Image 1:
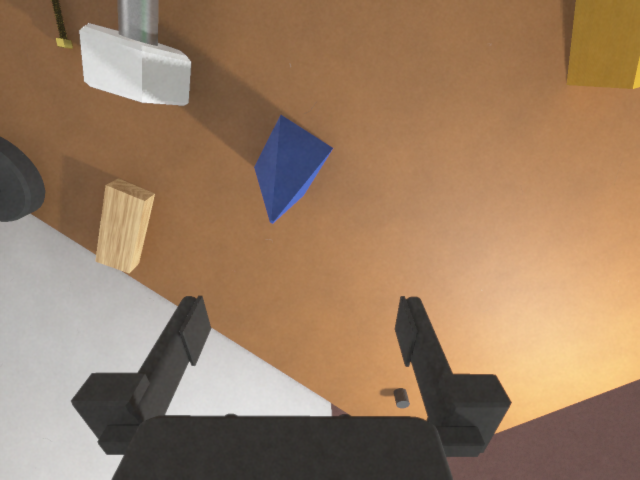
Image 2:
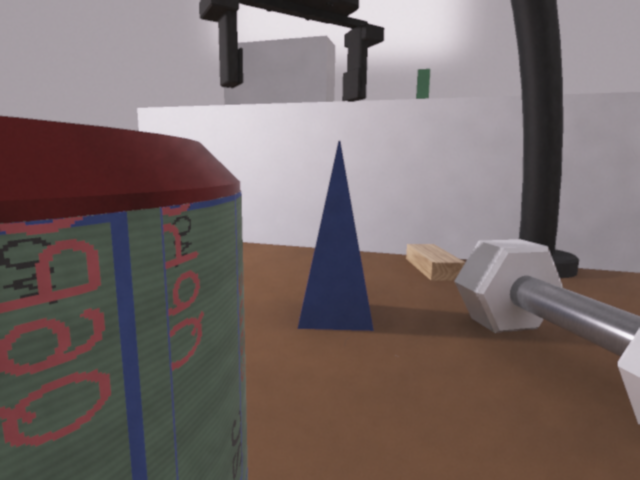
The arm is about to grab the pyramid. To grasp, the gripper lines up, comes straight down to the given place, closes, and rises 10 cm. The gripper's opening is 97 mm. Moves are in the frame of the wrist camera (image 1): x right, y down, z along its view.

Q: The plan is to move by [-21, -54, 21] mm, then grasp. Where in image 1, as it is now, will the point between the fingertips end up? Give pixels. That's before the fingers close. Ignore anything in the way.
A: [269, 211]

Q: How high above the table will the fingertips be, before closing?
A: 131 mm

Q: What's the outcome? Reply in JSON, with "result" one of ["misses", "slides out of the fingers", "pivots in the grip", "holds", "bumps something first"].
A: {"result": "holds"}

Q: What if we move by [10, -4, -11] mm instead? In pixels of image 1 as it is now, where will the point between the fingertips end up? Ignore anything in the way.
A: [322, 310]
